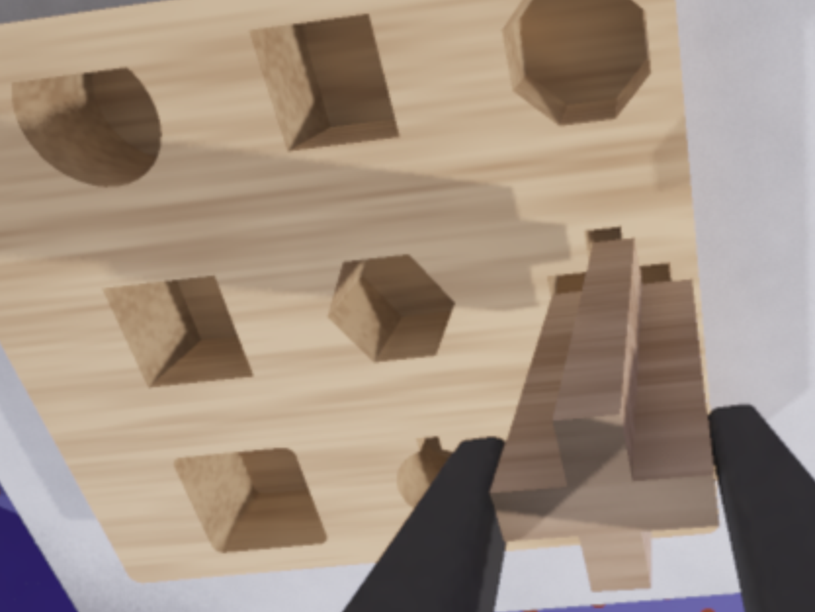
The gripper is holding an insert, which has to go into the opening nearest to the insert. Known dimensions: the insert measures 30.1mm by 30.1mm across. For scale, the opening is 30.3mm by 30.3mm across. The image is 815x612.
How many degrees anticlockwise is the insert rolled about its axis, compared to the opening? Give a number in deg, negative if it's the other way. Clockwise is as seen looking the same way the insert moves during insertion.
1
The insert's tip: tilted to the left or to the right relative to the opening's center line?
Right
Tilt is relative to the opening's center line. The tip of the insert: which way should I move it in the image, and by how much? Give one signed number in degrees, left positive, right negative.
3°
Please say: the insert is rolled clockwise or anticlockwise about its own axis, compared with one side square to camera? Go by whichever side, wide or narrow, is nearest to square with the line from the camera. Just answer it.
Anticlockwise
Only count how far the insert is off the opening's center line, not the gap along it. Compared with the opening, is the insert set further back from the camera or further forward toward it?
Further forward
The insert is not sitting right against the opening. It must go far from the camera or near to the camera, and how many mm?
Far from the camera, by 5.5 mm.
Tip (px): (624, 305)
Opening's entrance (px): (610, 285)
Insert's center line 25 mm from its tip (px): (618, 367)
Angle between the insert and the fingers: 4 degrees
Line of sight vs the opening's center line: 25 degrees
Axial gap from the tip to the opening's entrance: 21.8 mm
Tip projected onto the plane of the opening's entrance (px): (623, 265)
